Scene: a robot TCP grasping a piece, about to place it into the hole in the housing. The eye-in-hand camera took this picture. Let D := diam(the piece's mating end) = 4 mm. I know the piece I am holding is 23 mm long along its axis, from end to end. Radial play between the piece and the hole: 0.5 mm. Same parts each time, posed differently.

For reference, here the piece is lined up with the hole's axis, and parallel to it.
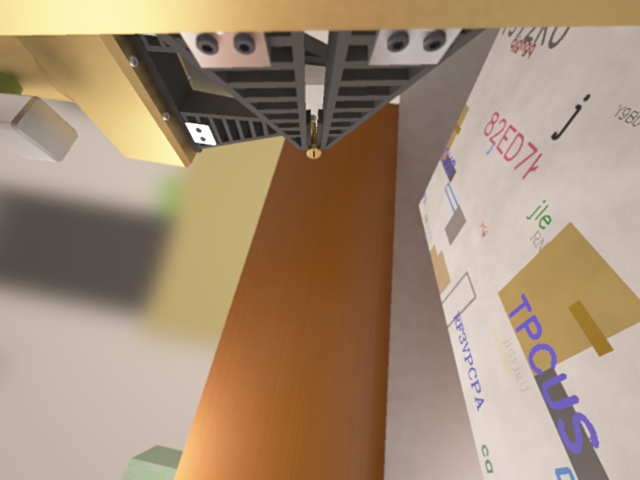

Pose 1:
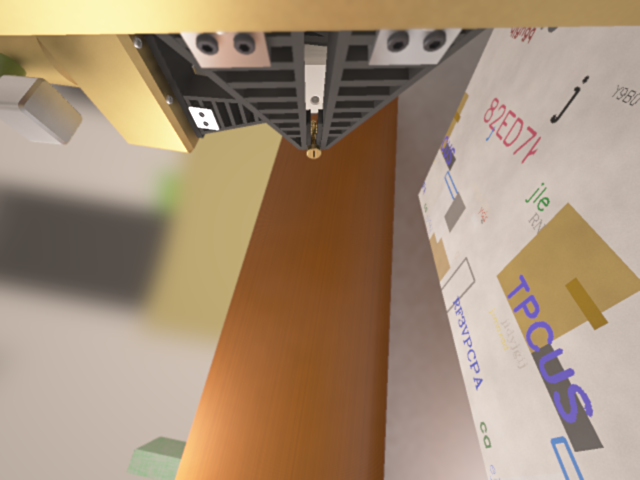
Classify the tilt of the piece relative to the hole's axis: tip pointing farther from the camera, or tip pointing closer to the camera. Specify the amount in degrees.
farther, 1°

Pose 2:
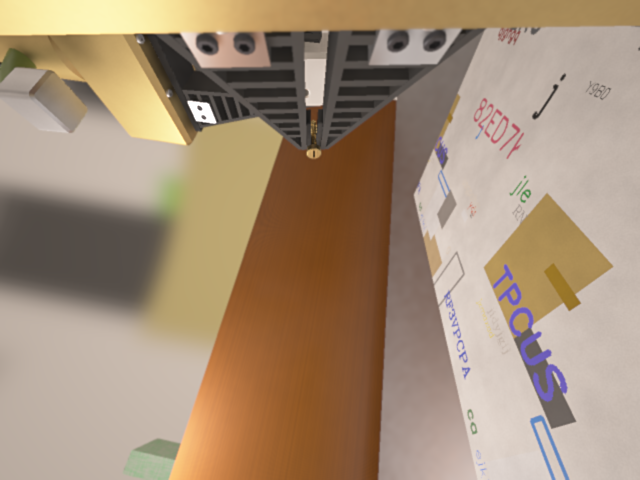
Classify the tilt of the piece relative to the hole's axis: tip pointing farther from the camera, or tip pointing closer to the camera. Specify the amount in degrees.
0°

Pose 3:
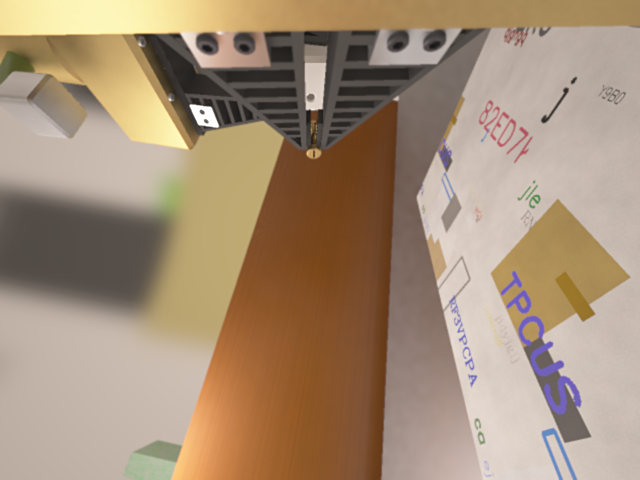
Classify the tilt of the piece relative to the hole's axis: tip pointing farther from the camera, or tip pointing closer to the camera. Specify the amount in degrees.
0°

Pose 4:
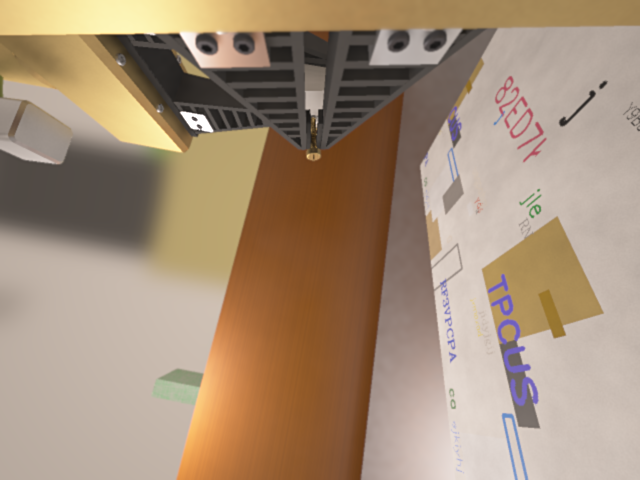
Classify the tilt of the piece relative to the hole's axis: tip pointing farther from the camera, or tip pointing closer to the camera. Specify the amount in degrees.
0°

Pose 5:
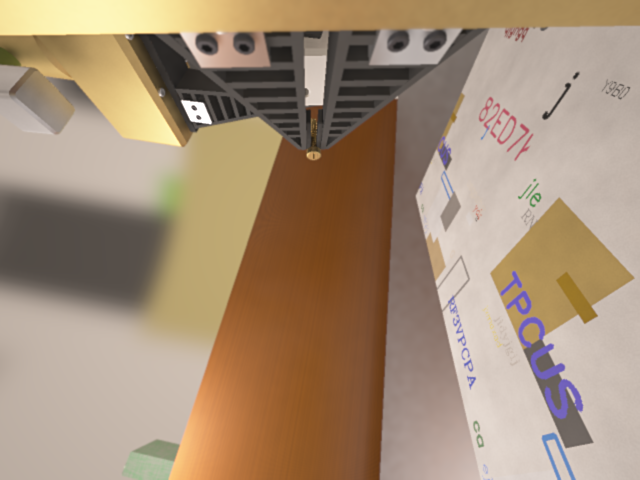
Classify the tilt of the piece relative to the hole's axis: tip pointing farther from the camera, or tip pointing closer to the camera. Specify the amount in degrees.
closer, 8°

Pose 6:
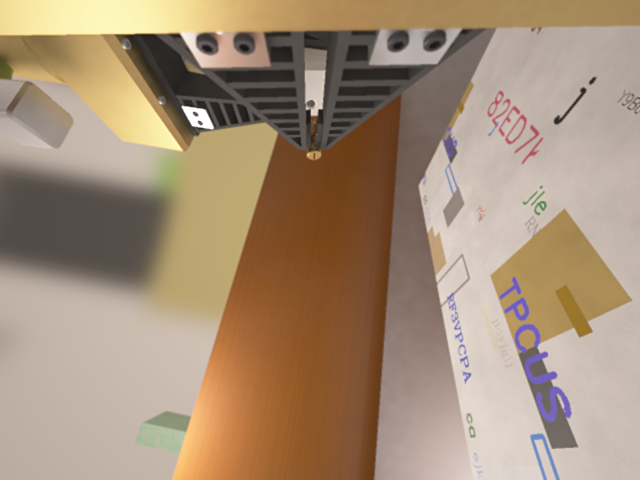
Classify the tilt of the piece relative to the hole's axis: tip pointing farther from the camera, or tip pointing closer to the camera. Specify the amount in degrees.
closer, 3°
